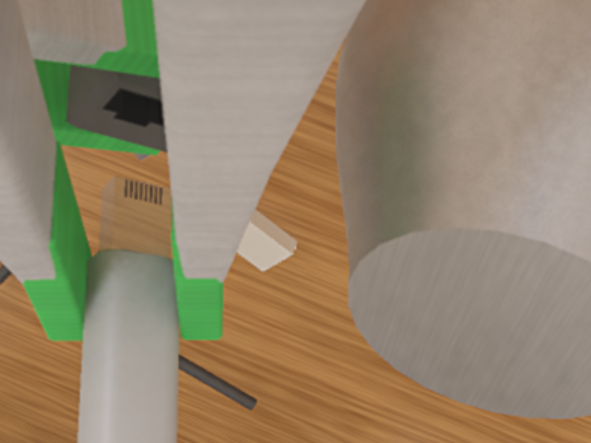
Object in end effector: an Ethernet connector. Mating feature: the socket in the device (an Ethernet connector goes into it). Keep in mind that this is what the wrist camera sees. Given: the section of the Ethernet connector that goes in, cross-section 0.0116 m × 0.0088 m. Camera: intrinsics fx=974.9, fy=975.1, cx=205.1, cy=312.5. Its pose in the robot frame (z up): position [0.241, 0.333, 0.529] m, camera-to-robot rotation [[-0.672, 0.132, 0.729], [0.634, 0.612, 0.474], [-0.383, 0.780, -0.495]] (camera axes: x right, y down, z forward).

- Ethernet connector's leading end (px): (136, 187)
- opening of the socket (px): (143, 107)
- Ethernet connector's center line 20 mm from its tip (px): (133, 288)
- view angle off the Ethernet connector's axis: 65°
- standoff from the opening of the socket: 18.7 mm
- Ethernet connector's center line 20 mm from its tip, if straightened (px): (131, 287)
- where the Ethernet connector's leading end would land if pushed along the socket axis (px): (141, 100)
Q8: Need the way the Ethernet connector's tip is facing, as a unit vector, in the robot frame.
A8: [0.09, -0.43, -0.90]
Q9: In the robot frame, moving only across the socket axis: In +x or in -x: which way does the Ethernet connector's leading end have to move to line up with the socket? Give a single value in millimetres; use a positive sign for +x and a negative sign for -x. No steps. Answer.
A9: 1.8
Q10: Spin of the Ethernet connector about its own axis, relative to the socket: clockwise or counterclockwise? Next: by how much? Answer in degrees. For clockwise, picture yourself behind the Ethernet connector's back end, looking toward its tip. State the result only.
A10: 1° counterclockwise
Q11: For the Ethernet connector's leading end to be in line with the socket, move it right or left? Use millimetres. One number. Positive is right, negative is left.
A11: 0.5
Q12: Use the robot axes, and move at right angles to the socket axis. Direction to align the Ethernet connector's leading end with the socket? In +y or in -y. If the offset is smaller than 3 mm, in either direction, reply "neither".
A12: neither
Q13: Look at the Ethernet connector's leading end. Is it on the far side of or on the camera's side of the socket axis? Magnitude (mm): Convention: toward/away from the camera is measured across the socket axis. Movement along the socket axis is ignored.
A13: 2.7 mm to the camera's side
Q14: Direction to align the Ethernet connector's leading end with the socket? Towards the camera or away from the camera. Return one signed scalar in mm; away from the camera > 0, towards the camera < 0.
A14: 2.7
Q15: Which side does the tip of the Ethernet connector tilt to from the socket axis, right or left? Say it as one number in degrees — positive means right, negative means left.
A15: -1
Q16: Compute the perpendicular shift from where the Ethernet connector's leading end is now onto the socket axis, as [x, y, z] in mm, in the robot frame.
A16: [1.8, 1.9, -0.7]
